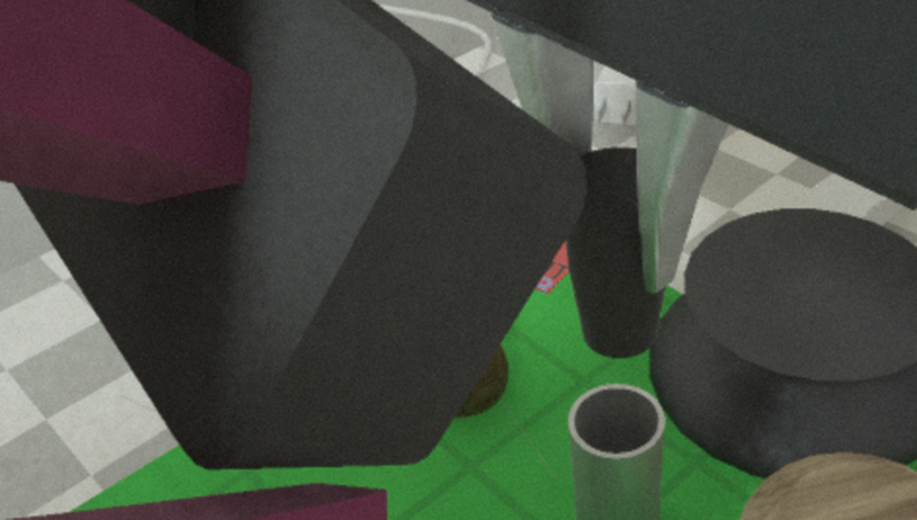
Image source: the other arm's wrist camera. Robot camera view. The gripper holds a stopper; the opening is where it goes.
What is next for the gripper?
Shift the stopper 1.2 mm left. Then push it straight in.
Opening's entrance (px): (616,419)
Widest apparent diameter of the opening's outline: 85 px
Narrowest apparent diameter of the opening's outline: 65 px
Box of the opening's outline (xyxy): [574, 388, 658, 453]
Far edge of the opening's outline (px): (616,388)
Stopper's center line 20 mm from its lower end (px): (618,267)
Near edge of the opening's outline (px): (616,453)
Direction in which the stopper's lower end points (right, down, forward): [0.04, 0.68, 0.73]
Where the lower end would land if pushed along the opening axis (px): (620,419)
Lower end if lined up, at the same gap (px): (615,331)
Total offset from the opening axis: 1.2 mm
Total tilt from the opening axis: 1 deg
